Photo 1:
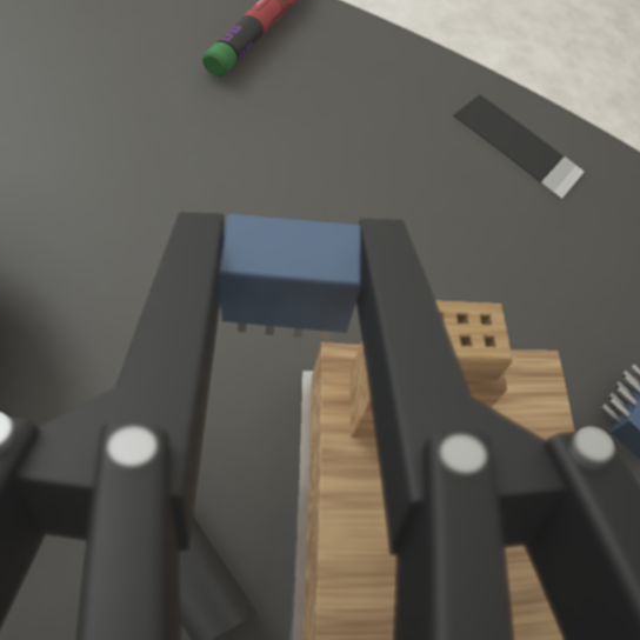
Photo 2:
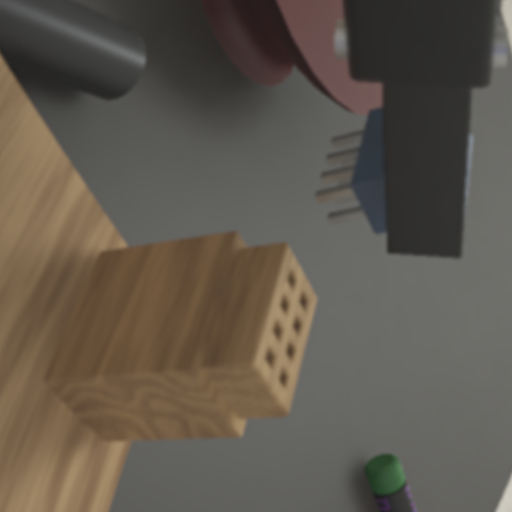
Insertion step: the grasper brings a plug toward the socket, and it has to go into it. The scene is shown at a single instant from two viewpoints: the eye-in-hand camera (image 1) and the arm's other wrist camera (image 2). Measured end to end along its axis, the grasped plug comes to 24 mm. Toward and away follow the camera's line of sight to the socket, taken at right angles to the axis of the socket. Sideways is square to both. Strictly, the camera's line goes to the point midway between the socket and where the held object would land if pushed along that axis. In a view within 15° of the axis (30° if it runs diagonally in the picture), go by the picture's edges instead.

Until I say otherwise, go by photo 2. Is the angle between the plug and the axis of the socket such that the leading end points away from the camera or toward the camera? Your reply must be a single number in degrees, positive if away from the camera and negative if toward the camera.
1

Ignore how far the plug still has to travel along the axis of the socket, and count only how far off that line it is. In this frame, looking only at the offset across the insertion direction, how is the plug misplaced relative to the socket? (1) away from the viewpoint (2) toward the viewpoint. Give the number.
1

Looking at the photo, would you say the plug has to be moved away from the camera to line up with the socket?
No

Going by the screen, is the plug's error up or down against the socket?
The error is up on the screen.

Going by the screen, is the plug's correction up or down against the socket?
The correction is down on the screen.

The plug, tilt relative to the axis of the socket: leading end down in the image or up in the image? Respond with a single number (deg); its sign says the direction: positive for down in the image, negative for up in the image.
4

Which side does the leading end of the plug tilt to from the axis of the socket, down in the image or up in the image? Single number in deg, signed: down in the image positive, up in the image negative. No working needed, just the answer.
4

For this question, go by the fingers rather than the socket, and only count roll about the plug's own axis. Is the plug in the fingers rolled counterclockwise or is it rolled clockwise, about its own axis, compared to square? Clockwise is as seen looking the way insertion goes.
clockwise
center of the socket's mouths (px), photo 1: (452, 329)
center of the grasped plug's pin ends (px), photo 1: (284, 320)
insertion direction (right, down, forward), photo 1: [-0.03, 0.66, 0.75]
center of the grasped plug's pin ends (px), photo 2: (331, 180)
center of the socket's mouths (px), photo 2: (288, 327)
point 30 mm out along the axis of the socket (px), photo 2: (479, 309)
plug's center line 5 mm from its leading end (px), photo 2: (357, 173)
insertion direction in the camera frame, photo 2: [-0.95, 0.10, 0.30]
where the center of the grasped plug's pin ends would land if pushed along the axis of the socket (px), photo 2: (326, 180)
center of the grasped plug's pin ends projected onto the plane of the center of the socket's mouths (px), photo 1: (284, 322)

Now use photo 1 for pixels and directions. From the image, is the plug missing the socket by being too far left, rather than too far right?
Yes

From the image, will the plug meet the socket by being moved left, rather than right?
No
